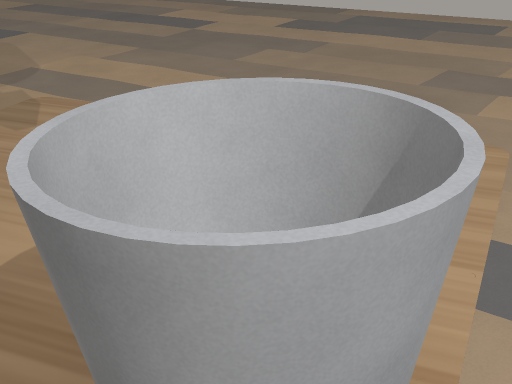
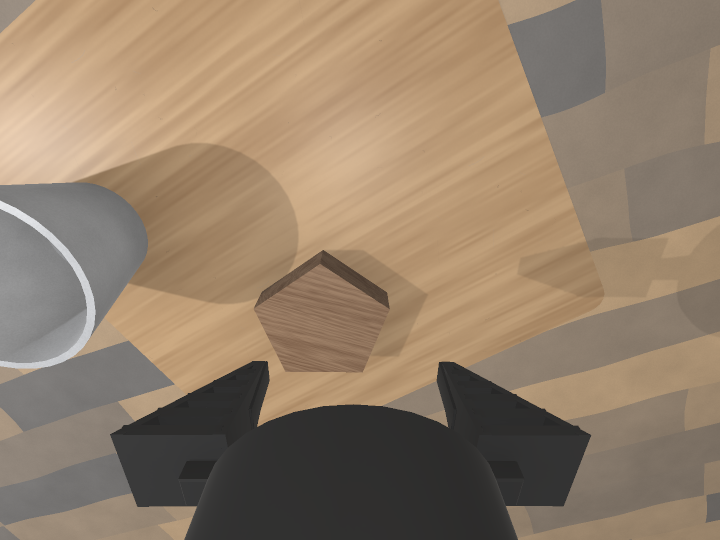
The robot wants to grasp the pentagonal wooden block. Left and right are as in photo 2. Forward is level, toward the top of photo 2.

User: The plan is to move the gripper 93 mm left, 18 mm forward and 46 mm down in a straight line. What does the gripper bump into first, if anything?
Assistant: The cup
